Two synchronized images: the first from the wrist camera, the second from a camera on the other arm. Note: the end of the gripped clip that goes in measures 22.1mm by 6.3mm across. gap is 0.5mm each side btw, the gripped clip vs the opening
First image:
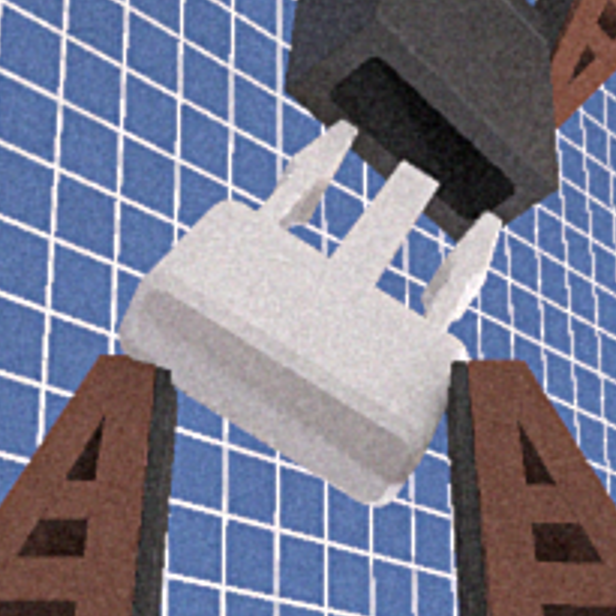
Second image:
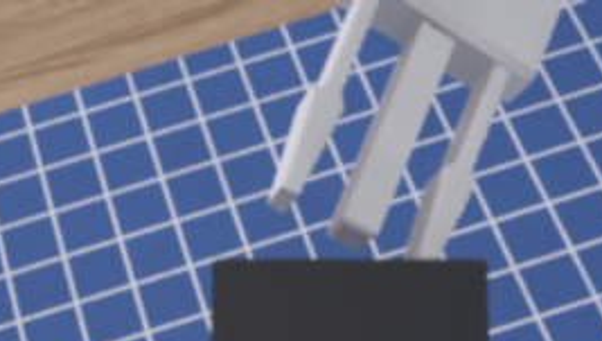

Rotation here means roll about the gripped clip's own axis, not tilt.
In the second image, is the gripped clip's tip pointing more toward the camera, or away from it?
toward
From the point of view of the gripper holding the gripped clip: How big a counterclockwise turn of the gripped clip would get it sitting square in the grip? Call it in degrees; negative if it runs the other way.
26.0
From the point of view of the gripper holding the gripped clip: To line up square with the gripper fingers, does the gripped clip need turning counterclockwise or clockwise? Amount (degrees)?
counterclockwise, 26.0 deg
